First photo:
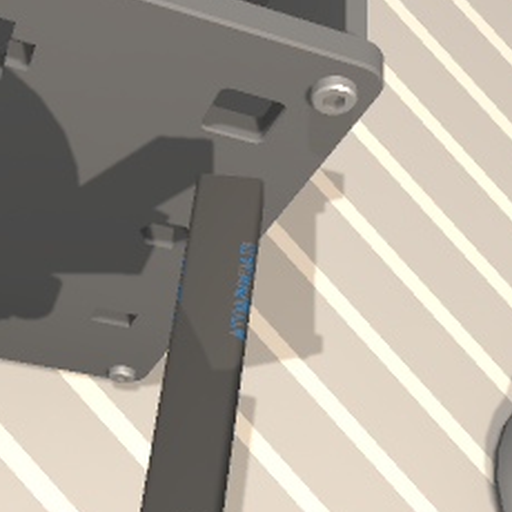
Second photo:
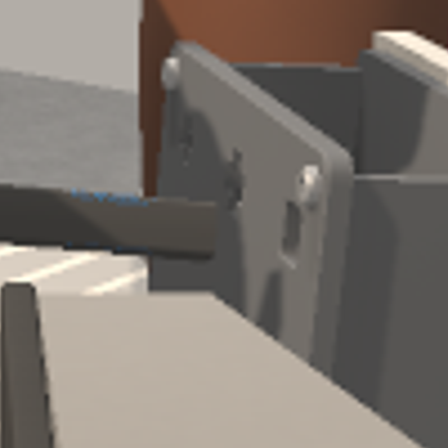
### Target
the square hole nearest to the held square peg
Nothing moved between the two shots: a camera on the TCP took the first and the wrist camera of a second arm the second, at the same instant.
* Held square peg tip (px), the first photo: (230, 196)
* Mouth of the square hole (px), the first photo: (242, 116)
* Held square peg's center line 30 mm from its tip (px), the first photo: (196, 420)
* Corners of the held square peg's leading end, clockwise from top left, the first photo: (196, 172), (263, 178), (262, 218), (199, 212)
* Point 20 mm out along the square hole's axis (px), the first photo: (235, 256)
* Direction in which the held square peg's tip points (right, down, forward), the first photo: [0.13, -0.89, 0.44]
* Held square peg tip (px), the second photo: (211, 232)
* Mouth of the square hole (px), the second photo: (290, 233)
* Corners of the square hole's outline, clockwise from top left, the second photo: (285, 198), (301, 212), (295, 268), (279, 253)
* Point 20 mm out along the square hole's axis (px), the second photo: (157, 229)
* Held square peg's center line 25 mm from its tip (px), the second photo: (41, 217)
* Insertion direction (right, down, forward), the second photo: [0.99, 0.03, 0.13]
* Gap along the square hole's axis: 11.6 mm
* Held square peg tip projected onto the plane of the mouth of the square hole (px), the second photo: (288, 235)
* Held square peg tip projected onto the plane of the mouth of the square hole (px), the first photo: (235, 117)
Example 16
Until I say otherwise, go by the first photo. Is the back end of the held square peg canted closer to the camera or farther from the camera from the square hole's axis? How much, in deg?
Closer, 4°
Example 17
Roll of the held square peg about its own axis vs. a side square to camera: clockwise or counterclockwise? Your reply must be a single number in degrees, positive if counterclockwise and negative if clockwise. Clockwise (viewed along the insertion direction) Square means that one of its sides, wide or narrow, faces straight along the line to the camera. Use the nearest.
6
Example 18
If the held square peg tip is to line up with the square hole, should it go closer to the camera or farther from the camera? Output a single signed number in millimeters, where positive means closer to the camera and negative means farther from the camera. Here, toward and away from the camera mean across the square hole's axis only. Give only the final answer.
0.2
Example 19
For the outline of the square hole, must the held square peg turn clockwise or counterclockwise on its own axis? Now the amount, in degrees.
Clockwise, 22°
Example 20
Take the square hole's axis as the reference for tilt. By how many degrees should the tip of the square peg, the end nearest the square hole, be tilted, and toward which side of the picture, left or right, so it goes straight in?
4° to the left
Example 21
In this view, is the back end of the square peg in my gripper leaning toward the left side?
Yes
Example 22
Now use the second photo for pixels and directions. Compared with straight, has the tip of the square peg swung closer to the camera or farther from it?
closer
